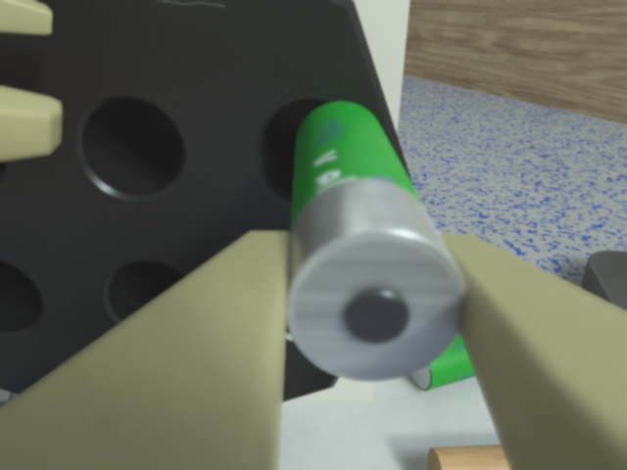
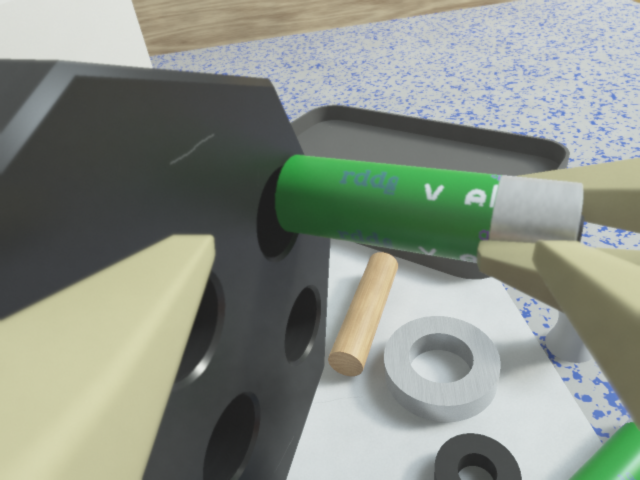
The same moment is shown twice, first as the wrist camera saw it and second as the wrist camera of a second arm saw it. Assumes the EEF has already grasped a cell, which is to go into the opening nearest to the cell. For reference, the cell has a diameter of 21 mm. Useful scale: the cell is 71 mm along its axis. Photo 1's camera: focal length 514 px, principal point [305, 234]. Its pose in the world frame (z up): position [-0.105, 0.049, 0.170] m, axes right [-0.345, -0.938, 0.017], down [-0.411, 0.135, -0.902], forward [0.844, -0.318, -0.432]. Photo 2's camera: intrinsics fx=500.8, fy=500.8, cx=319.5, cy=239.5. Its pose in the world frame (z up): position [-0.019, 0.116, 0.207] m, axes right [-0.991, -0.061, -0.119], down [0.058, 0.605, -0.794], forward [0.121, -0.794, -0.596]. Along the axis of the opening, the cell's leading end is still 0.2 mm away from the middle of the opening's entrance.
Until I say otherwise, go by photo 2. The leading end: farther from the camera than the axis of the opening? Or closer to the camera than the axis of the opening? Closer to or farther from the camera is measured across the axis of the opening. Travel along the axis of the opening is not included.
Farther
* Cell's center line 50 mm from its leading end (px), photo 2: [481, 218]
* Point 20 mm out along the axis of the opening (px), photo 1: [310, 182]
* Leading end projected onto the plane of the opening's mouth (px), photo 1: [339, 145]
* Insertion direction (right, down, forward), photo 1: [0.00, -0.43, 0.90]
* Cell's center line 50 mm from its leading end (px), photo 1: [359, 237]
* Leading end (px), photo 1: [339, 145]
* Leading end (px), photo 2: [293, 193]
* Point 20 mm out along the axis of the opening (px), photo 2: [351, 225]
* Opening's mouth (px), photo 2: [282, 214]
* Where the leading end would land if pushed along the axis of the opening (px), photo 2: [292, 193]
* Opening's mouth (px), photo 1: [309, 154]

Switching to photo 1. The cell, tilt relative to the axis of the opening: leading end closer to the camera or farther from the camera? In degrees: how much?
0°
